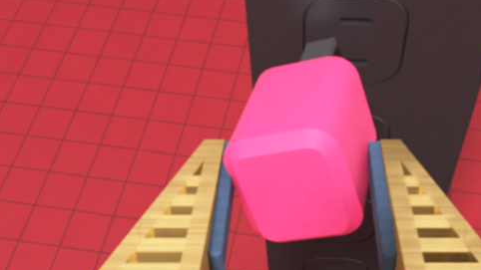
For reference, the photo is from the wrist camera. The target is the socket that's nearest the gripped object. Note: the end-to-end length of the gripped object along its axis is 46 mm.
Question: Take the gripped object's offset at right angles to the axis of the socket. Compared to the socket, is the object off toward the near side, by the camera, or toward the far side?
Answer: Toward the far side, 2 mm.
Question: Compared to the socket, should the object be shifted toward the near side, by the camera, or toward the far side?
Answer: Toward the near side, 2 mm.
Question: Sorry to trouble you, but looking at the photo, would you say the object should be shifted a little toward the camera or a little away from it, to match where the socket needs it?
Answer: toward
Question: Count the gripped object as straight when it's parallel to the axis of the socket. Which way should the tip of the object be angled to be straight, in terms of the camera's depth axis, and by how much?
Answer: Toward the camera, 19°
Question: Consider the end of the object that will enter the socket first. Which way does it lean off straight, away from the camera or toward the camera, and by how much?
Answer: Away from the camera, 19°
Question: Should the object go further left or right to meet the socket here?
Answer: right
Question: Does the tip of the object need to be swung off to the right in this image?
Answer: No.
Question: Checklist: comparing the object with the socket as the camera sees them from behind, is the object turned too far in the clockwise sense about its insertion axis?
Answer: No
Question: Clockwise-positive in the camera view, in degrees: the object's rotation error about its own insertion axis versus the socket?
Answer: -20°
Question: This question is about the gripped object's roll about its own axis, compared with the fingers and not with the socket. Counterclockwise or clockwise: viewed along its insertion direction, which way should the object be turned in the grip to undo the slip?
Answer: It should be turned clockwise in the grip.
